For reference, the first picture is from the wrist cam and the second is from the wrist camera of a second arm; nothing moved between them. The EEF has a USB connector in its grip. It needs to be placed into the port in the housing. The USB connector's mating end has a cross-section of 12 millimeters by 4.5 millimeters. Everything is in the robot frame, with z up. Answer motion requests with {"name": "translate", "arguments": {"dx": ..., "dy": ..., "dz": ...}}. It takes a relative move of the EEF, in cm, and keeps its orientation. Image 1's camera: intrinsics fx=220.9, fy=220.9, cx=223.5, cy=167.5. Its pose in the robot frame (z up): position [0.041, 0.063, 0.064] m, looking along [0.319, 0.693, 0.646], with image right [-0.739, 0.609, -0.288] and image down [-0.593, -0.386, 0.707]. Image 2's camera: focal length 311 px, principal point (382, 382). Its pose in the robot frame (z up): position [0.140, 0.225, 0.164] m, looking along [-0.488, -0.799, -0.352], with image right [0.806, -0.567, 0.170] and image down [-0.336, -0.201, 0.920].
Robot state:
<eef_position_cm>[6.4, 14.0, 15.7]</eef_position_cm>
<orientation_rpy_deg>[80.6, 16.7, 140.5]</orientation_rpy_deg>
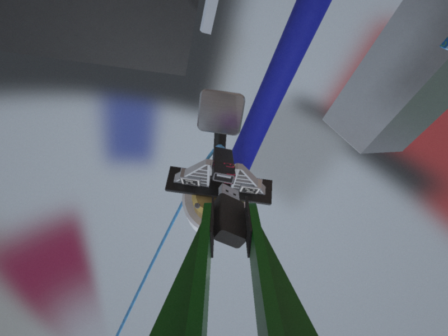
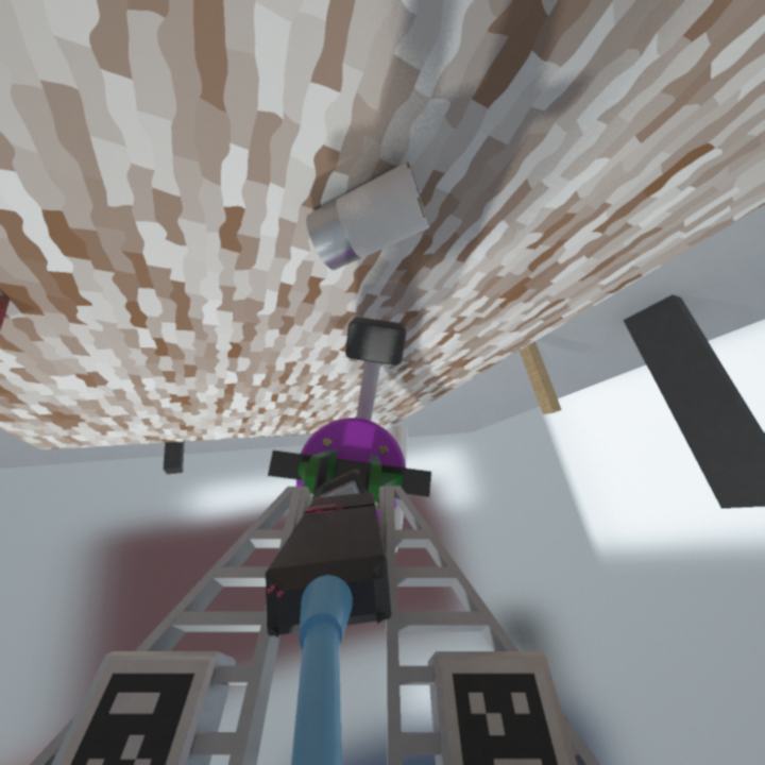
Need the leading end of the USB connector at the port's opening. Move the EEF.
{"name": "translate", "arguments": {"dx": 0.9, "dy": 0.8, "dz": 0.3}}
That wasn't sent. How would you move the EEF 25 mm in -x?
{"name": "translate", "arguments": {"dx": -2.5, "dy": 0.0, "dz": 0.0}}
